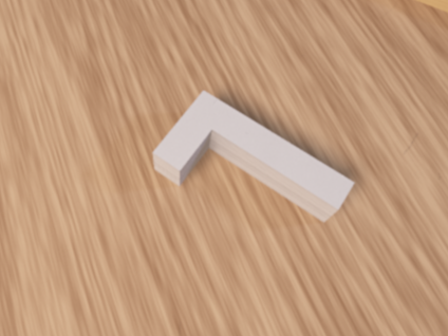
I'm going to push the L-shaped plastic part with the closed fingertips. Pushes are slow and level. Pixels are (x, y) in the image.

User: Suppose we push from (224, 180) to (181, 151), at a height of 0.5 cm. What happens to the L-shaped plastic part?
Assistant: It slides, and turns clockwise by about 15° (seen from above).
